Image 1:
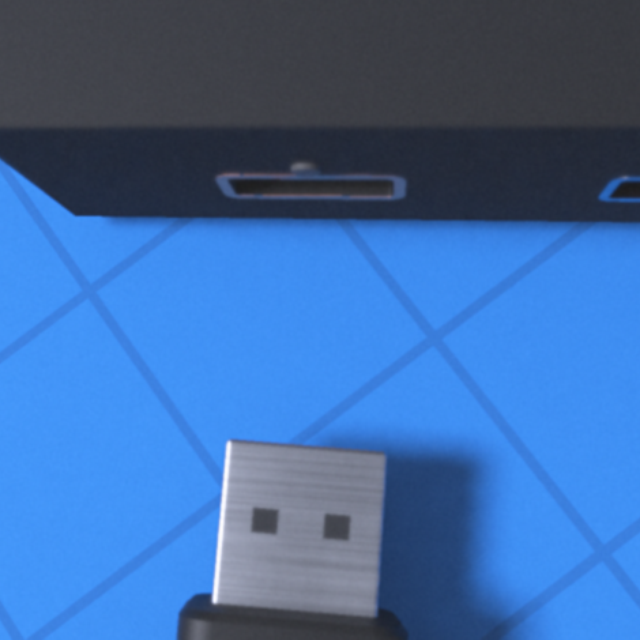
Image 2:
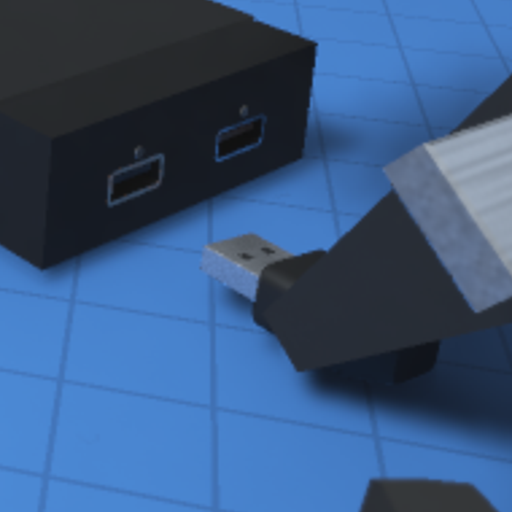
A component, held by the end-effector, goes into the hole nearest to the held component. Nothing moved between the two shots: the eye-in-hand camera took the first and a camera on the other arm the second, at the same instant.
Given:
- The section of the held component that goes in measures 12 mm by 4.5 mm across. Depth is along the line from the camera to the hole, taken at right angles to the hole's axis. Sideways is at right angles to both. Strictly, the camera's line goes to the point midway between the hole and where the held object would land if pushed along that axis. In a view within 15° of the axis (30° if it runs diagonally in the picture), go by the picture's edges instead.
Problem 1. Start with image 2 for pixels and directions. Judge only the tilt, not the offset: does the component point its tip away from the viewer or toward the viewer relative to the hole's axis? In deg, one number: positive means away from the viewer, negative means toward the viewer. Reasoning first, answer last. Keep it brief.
If it were straight, the component would be seen about 61° from end-on
It's seen about 58° from end-on
Its tail end leans 61 - 58 = 3° toward the viewer, so its tip points away from the viewer
Answer: 3
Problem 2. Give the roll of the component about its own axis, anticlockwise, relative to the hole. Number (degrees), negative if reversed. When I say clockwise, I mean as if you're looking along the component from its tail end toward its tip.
-6
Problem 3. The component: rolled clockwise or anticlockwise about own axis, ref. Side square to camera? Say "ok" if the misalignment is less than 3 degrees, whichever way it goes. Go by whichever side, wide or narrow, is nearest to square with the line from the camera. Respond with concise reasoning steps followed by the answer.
Across its tip, its midline runs from (223, 263) to (227, 238)
Square to the camera, that would run from (219, 262) to (231, 238)
So it's rolled about 29° anticlockwise
Answer: anticlockwise
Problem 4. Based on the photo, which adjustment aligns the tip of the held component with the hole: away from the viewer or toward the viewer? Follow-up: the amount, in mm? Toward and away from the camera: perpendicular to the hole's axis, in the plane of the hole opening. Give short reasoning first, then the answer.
Image 2: tip at (225, 250), hole at (135, 179)
Image 1: tip at (306, 445), hole at (311, 187)
Let g be the gap along the axis, d the offset away from image 2's camera, and s the offset downward in image 2
s ≈ 3.6 mm
In image 2 it looks 17.3 mm out along the axis: 0.83 g + 0.55 d = 17.3
In image 1 it looks 0.2 mm across the axis (right is positive): 0.88 d - 0.48 s = 0.2
Solving: g = 19.4 mm, d = 2.2 mm
Answer: 2.2 mm toward
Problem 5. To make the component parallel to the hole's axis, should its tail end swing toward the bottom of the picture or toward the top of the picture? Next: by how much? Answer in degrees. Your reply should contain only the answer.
1 degree up
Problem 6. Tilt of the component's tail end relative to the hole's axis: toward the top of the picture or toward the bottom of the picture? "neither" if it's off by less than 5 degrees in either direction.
neither
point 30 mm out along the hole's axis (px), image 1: (297, 599)
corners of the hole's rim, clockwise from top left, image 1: (225, 177), (394, 178), (393, 196), (236, 194)
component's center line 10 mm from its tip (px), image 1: (295, 580)
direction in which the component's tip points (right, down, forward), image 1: [0.08, -0.98, 0.18]
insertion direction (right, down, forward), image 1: [0.04, -0.98, 0.18]
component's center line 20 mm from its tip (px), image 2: (331, 309)
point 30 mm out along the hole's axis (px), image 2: (285, 256)
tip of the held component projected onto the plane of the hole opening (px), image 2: (133, 201)
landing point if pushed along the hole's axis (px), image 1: (314, 201)
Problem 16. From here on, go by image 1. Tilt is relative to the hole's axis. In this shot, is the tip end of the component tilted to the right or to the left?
It's tilted to the right.
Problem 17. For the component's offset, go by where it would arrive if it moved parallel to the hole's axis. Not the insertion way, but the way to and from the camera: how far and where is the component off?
4.2 mm too far from the camera
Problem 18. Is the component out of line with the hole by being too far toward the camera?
No
